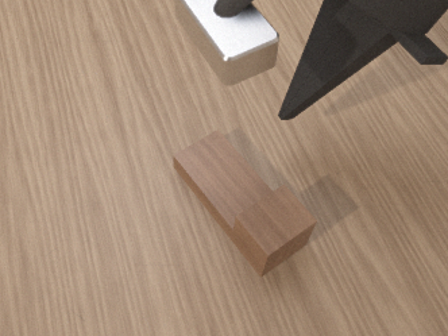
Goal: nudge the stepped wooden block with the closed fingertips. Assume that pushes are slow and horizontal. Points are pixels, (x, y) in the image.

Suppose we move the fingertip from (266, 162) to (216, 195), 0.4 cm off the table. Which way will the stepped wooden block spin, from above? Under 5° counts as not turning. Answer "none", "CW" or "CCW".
CCW
